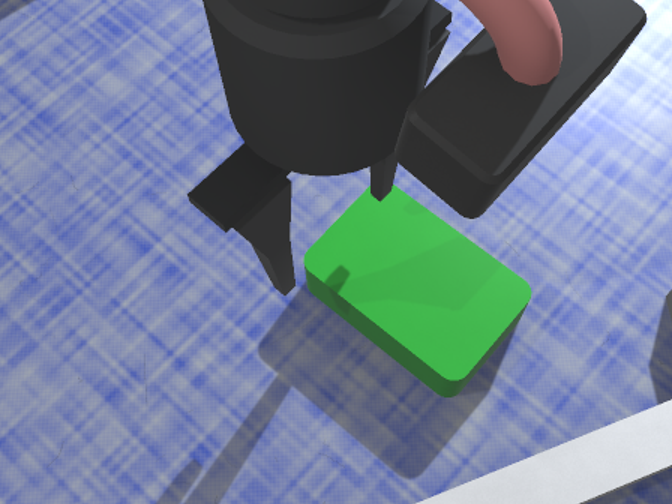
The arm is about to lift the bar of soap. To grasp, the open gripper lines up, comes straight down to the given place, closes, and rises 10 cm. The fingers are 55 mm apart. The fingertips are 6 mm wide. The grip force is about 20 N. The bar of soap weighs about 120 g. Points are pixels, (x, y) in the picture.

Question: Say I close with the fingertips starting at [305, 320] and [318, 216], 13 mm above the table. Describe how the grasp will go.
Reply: A finger catches its edge, and pushes it aside.
